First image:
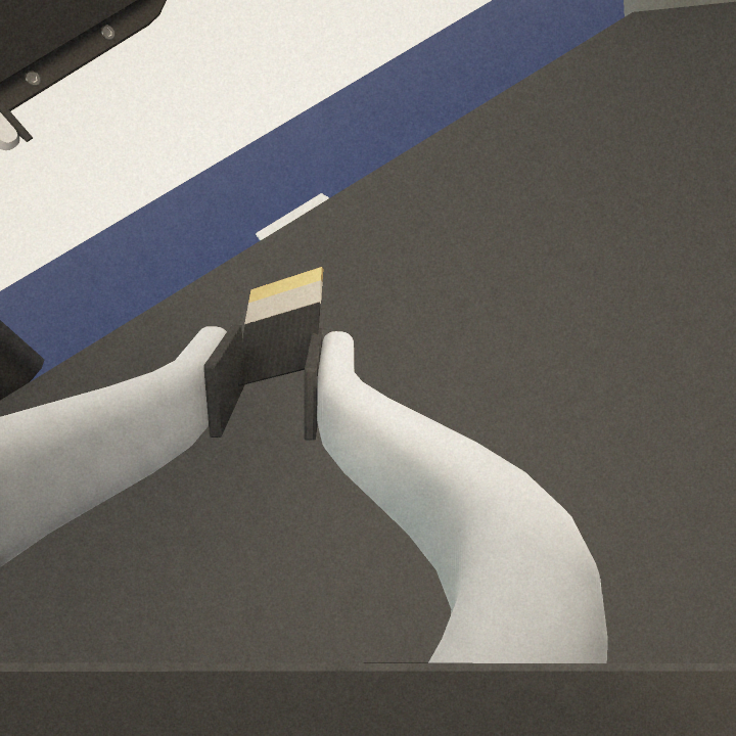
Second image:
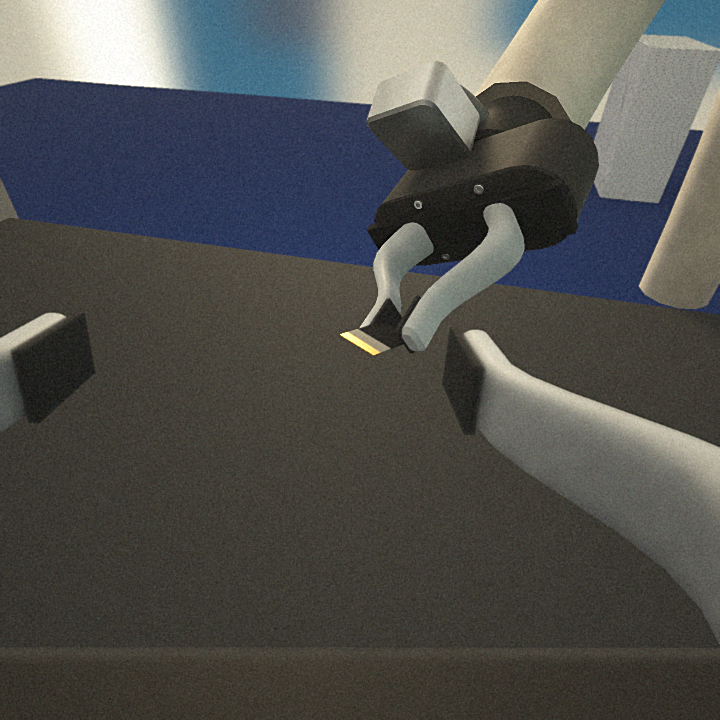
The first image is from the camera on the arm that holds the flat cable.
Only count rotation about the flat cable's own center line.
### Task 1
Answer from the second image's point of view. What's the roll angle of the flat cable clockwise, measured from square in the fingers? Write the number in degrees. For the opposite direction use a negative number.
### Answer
27

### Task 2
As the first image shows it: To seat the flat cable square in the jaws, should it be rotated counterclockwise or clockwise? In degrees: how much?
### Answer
Clockwise, 27 degrees
